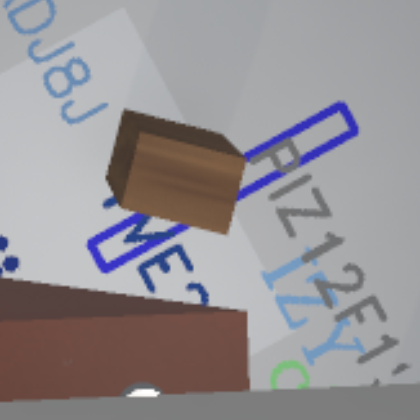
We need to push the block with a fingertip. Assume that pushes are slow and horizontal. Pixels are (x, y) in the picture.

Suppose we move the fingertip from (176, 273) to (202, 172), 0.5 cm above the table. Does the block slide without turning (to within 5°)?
No.
